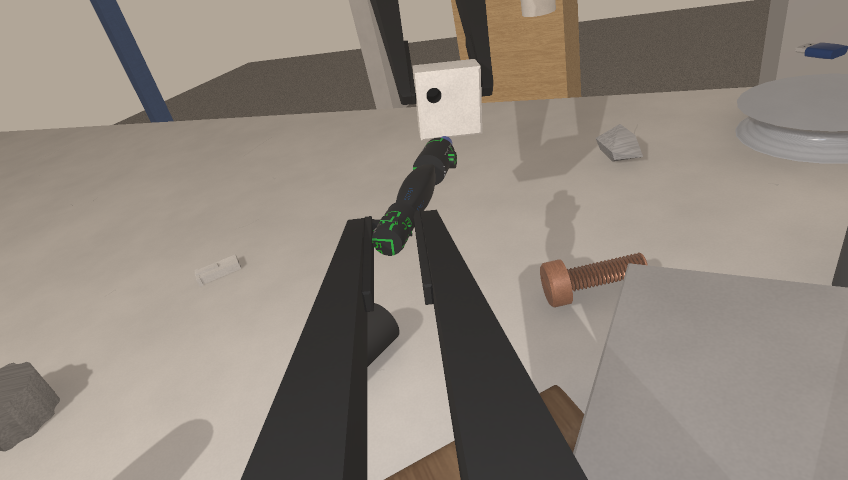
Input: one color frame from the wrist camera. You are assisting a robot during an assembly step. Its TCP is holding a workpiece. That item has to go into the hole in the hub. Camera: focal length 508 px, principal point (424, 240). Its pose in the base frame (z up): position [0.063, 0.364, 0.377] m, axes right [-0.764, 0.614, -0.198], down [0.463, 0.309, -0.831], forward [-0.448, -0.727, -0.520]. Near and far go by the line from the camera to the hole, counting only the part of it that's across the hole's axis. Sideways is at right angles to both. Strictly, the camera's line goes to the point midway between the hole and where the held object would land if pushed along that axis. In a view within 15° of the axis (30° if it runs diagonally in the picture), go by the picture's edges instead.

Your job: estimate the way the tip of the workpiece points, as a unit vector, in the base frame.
[-0.80, -0.60, -0.04]
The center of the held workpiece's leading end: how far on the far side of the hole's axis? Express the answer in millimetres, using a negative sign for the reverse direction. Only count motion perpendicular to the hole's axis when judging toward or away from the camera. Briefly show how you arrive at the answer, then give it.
Tip at (445, 142), hole at (433, 95)
Gap along the axis ≈ 28.6 mm
Pushed straight in, it lands at (437, 120)
Its miss has a component of 24.8 px away from the camera
Scale that way ≈ 2.25 px/mm
Offset = 24.8 / 2.25 = 11.0 mm
Answer: 11.0
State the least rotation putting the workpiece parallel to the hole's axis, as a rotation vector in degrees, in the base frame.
[-2, 1, 19]
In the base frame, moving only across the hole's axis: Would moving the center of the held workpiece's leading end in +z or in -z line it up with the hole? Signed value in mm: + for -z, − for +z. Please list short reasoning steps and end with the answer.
Move right ≈ 2.2 mm, along [-0.82, 0.55, 0.15]
Move away from the camera ≈ -11.0 mm, along [-0.12, 0.09, -0.99]
z: 2.2 × 0.15 + -11.0 × -0.99 = 11.2 mm
Answer: -11.2
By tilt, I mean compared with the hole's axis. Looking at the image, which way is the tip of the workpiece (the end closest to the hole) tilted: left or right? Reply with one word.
right
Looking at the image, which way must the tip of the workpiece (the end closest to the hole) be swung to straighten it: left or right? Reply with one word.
left
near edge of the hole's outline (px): (431, 88)
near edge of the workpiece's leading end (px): (442, 135)
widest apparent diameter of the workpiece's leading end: 15 px
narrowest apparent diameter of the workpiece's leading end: 14 px
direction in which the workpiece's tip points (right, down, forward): [0.25, -0.52, 0.82]
